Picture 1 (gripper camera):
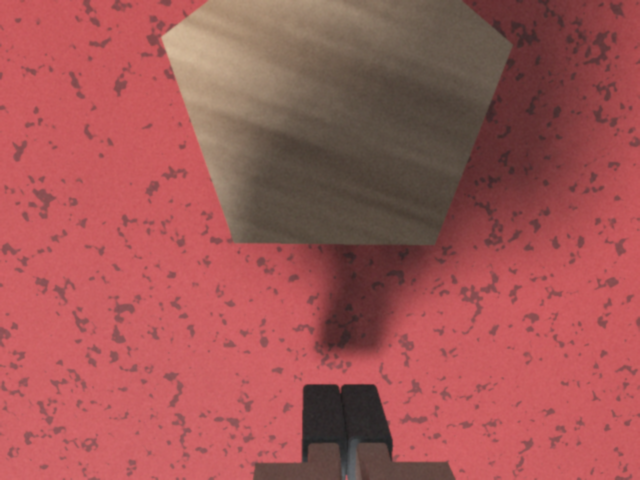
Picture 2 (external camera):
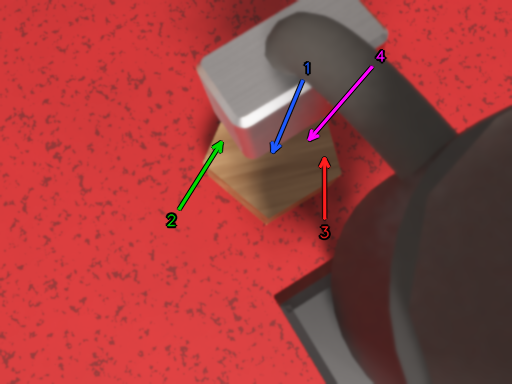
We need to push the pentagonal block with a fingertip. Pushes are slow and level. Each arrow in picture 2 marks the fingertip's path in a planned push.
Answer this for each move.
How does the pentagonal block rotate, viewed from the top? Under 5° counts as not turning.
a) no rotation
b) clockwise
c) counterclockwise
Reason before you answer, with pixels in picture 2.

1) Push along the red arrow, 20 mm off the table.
Center of mass: (272, 154)
Path: (324, 218) to (324, 158)
Looking along the push, its line passes 30 mm right of the center of mass.
Pushing on the right turns it counterclockwise.
Answer: c
